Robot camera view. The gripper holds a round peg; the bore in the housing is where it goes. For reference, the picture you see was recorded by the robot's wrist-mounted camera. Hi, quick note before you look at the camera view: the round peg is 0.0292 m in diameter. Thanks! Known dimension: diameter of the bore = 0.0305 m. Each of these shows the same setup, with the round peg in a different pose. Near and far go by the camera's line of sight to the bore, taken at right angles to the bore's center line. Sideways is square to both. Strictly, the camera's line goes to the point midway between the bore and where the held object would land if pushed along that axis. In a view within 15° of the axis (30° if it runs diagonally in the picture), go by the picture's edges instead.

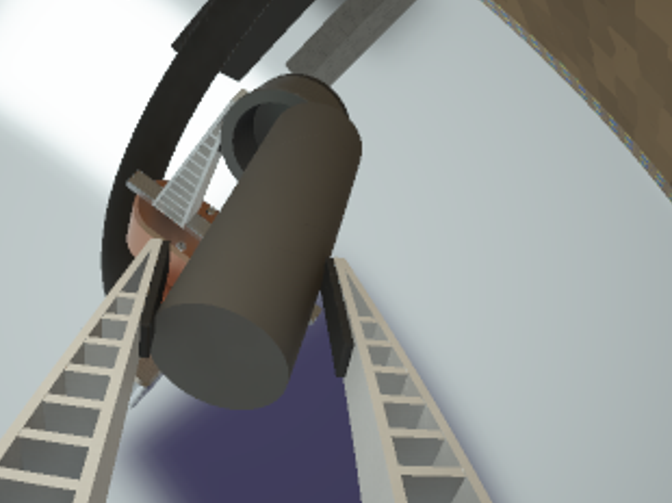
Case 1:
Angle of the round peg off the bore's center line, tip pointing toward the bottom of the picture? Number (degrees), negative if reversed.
-8

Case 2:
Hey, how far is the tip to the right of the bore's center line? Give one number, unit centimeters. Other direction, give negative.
+1.44

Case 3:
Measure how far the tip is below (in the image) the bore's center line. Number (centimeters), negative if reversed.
-0.45

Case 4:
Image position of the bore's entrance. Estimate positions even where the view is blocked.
(275, 147)

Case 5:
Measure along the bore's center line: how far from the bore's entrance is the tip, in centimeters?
0.40 cm

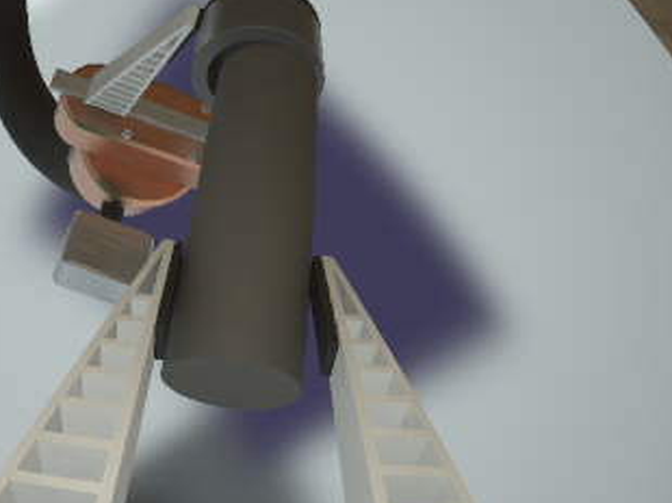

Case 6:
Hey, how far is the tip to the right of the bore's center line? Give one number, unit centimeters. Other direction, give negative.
+0.31

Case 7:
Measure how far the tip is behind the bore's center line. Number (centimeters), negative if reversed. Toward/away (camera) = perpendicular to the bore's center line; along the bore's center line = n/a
-0.09

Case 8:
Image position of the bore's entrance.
(257, 80)

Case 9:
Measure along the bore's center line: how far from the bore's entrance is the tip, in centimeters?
0.22 cm

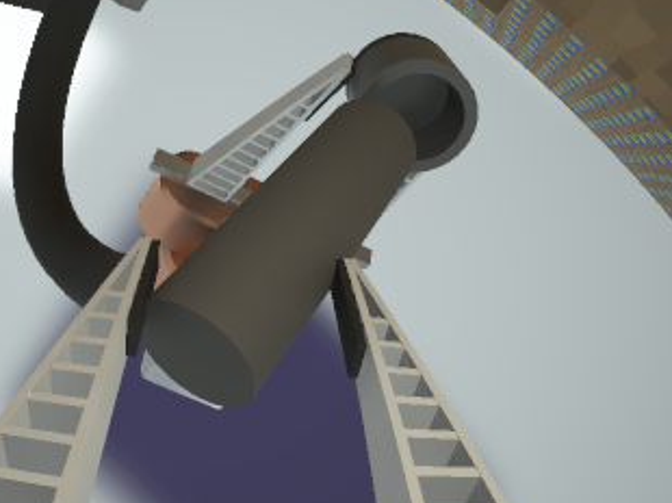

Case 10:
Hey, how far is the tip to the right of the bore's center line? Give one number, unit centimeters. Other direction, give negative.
-1.70

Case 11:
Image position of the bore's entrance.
(418, 118)

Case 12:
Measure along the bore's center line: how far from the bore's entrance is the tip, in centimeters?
0.75 cm

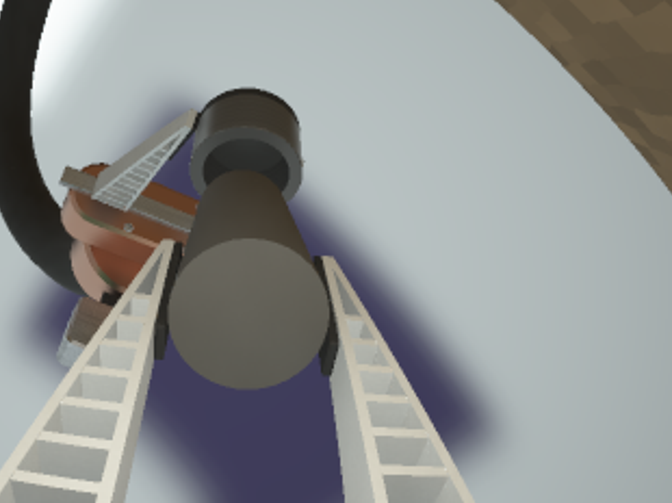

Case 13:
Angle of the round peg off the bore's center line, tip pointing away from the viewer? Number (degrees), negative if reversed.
+31

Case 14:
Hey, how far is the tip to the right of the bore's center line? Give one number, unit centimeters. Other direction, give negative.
-0.05

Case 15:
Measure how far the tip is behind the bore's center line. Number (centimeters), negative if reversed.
+0.24

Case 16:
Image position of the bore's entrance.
(246, 174)

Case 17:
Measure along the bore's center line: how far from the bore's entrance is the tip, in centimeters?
1.83 cm

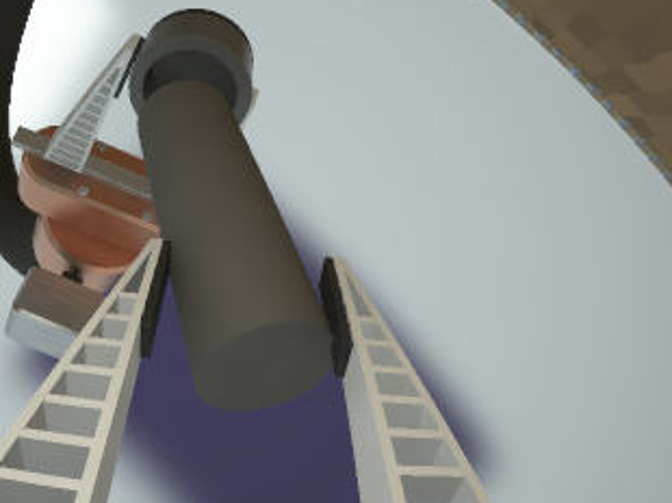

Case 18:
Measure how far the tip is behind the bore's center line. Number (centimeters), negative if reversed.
+0.45

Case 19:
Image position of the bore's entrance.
(189, 92)

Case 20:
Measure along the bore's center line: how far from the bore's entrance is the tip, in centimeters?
1.12 cm

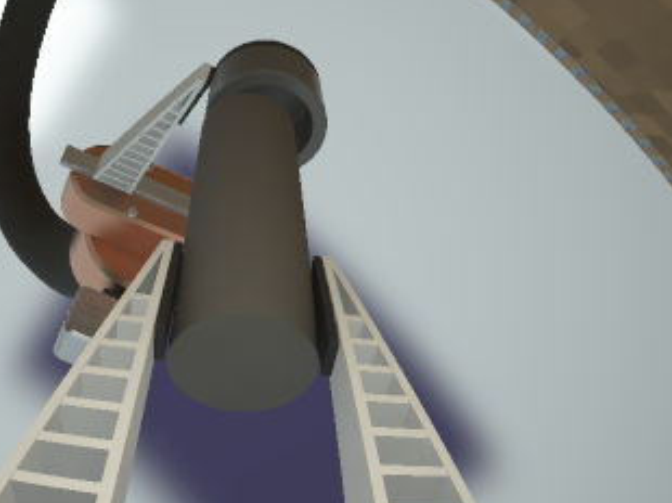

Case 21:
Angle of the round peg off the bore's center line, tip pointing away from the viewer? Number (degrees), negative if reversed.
+3

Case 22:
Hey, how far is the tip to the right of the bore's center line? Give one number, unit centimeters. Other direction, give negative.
-0.56

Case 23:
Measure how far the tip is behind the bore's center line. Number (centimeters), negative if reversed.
-0.04

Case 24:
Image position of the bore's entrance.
(265, 126)

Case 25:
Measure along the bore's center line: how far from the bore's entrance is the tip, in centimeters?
0.63 cm
